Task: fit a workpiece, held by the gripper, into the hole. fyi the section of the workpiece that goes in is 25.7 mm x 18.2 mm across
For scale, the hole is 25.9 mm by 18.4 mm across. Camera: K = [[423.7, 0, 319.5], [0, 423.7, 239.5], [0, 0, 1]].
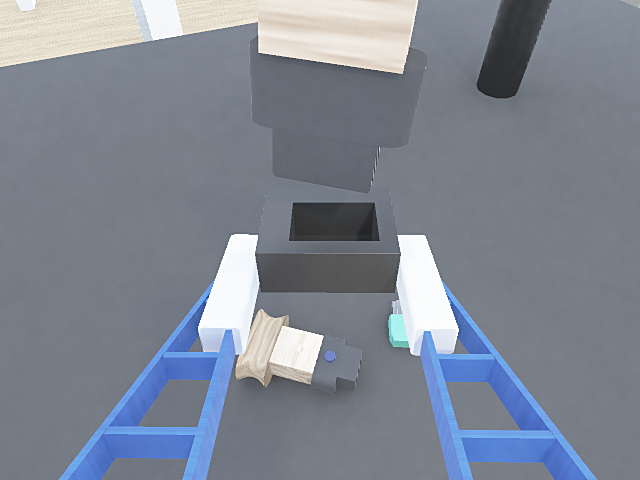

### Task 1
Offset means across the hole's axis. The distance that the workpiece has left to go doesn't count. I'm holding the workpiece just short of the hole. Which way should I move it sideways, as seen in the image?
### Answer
Right.
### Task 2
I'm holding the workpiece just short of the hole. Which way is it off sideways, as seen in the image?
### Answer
Left.
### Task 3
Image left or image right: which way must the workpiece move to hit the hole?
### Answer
Image right
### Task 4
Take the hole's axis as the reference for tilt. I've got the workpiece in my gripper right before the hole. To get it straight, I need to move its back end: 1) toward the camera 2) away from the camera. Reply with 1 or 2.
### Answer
1
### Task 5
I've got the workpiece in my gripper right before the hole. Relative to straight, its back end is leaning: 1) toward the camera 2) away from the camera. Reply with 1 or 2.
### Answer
2
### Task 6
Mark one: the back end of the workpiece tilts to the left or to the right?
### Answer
right
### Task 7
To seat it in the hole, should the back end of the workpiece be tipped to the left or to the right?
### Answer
left
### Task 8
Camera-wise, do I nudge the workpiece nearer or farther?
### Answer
nearer
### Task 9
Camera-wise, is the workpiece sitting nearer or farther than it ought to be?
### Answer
farther
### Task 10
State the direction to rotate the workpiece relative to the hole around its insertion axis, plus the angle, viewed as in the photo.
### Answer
counterclockwise, 12°
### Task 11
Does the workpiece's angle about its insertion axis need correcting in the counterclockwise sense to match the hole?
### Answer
Yes.
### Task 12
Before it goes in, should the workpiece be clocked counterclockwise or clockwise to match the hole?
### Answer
counterclockwise
